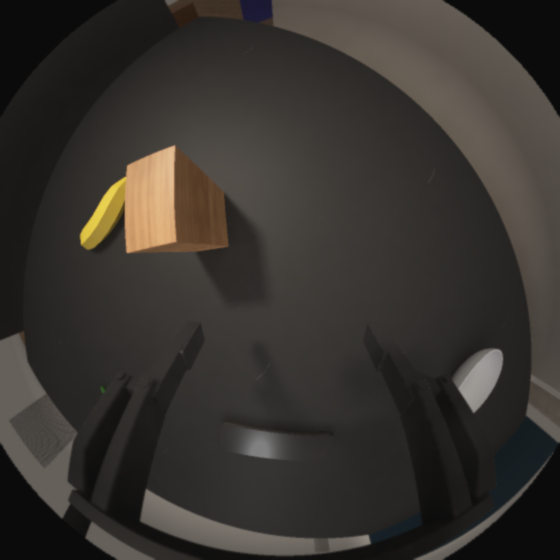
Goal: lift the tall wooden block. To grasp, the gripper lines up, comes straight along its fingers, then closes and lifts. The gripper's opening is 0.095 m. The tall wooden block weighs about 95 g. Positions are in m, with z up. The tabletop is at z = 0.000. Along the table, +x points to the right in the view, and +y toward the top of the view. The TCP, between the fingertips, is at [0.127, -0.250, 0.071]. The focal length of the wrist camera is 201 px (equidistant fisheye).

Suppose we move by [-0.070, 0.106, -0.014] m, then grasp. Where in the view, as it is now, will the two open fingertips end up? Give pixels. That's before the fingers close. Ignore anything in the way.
[130, 179] and [248, 157]

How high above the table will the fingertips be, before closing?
0.058 m

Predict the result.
It's held firmly, and lifts cleanly.
